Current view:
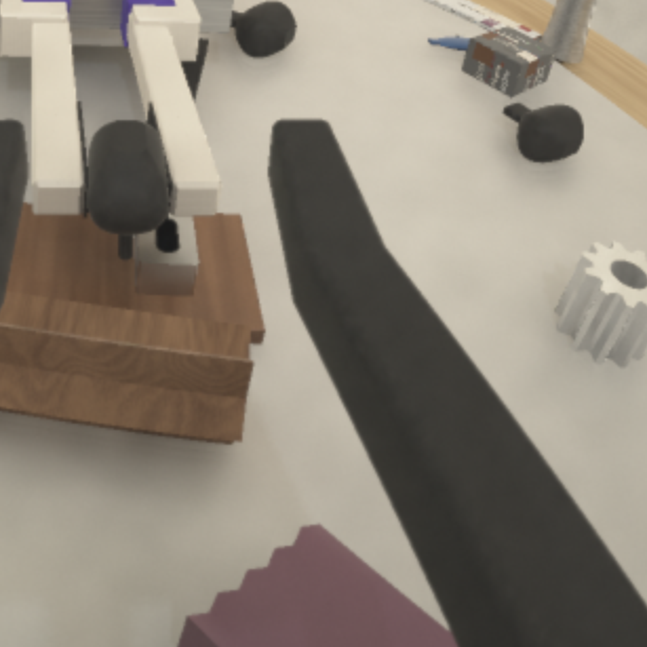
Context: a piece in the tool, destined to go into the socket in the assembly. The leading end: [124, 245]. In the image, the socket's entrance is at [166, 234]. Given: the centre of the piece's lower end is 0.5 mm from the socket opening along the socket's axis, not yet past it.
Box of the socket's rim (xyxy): [155, 218, 177, 251]
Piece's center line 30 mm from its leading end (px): [128, 146]
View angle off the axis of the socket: 52.4 deg
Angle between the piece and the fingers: 90.1 deg
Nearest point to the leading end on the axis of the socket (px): [166, 233]
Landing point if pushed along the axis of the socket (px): [124, 246]
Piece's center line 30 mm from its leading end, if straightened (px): [134, 146]
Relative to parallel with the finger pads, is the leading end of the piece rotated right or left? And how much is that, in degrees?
Right, 2.9 deg
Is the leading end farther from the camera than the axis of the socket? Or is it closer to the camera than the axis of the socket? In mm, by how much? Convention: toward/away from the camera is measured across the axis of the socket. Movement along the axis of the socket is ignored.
Closer, 7.2 mm
